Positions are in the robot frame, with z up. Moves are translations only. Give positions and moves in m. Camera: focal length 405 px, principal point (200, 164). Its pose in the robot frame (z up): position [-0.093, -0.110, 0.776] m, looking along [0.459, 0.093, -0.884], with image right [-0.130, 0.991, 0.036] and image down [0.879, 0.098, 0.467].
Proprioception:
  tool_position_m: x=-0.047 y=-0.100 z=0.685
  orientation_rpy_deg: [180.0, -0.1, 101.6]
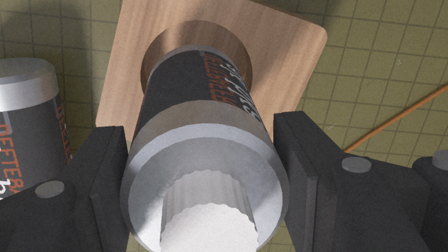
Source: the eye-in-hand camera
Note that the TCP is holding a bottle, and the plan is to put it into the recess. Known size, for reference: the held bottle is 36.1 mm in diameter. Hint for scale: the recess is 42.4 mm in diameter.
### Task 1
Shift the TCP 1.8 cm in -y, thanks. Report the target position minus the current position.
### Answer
x=0.000 y=-0.018 z=0.000

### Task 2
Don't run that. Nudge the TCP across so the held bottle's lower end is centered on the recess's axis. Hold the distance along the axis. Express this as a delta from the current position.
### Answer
x=-0.005 y=0.000 z=0.000
